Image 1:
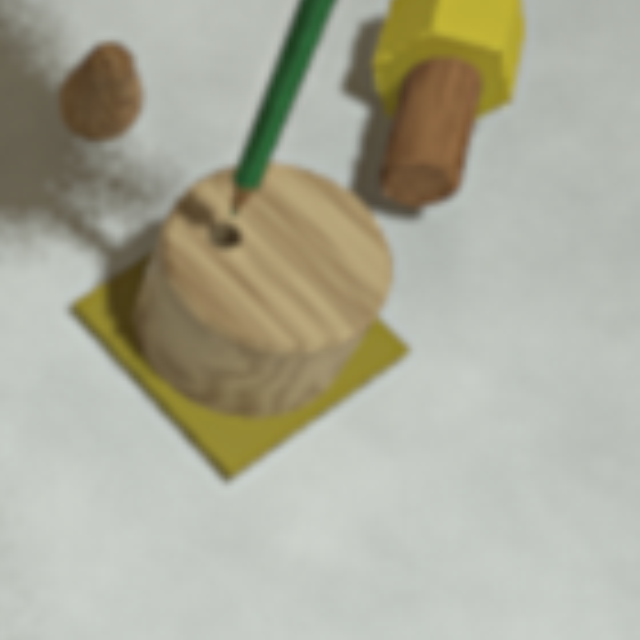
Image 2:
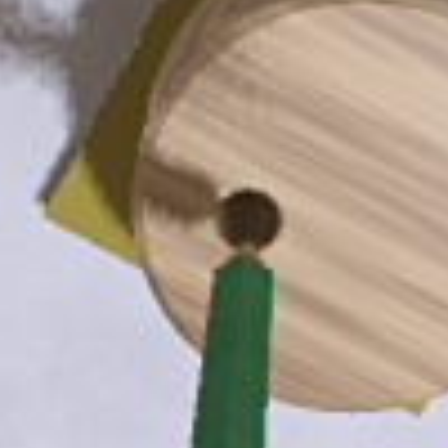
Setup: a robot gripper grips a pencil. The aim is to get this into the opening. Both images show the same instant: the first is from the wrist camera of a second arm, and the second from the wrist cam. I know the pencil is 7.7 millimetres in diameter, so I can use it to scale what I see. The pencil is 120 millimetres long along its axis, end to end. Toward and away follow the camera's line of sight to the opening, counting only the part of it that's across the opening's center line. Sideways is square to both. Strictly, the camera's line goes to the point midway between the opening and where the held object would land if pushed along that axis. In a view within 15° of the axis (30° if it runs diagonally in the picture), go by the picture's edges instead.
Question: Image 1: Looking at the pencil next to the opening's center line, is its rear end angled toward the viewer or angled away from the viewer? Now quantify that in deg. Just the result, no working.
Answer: toward, 1°
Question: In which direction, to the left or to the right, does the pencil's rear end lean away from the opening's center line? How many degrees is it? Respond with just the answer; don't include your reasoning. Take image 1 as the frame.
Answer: left, 1°
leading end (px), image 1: x=232, y=215
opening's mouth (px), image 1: x=224, y=234
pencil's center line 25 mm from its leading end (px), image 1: x=260, y=144
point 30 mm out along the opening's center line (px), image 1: x=260, y=151
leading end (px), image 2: x=247, y=242
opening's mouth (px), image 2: x=247, y=221
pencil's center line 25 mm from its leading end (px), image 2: x=239, y=324
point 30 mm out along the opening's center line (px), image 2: x=245, y=312
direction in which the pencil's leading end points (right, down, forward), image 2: [0.09, -0.41, 0.91]
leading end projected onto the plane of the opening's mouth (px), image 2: x=247, y=221
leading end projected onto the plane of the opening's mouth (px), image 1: x=224, y=234
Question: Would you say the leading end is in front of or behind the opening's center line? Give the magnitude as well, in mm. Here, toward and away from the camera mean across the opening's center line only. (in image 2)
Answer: 0.0 mm
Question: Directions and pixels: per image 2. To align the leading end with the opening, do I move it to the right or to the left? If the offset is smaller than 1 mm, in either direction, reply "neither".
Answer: neither
